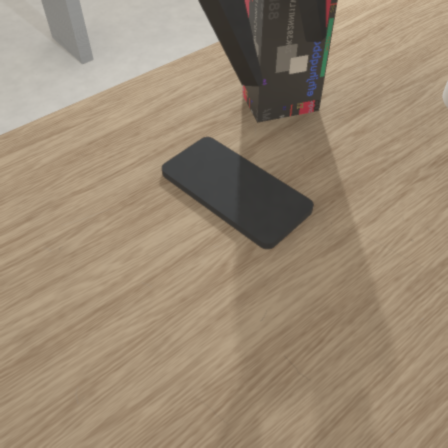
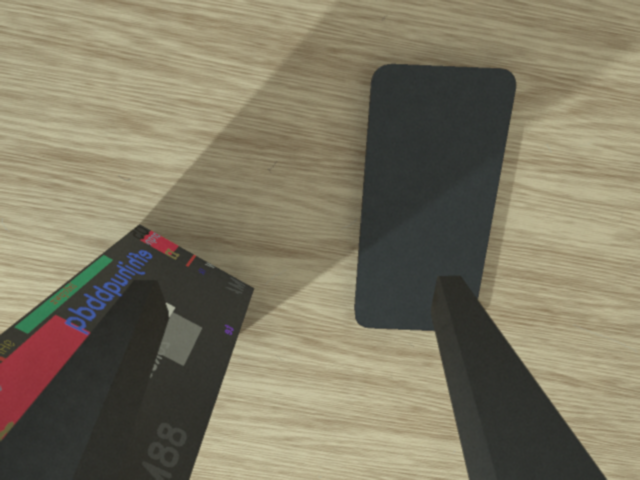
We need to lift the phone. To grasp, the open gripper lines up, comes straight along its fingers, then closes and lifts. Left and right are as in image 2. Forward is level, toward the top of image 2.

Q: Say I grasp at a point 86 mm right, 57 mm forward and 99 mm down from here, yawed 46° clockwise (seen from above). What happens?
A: It slips out as the fingers close.
